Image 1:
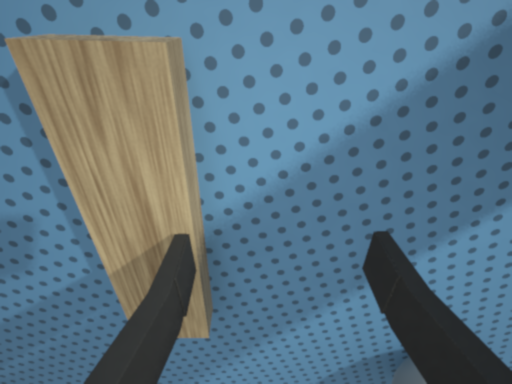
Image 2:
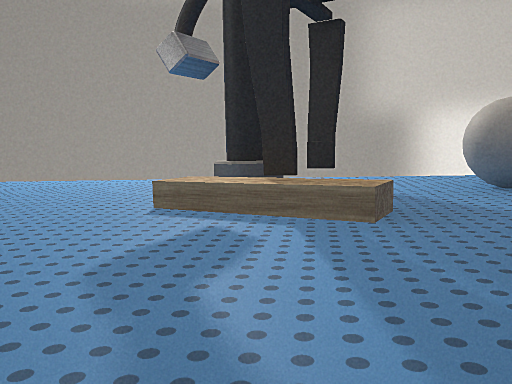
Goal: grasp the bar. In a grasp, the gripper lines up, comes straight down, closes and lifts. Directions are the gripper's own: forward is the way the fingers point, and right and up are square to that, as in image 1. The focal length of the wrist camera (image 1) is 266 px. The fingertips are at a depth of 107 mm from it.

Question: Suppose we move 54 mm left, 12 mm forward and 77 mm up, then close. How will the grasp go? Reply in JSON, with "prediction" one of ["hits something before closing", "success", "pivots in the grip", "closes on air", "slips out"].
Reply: {"prediction": "success"}

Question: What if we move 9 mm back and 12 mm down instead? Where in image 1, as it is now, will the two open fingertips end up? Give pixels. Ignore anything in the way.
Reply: [192, 290] and [367, 288]

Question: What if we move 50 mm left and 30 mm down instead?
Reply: [94, 299] and [246, 297]

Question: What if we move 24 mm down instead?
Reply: [200, 290] and [355, 288]
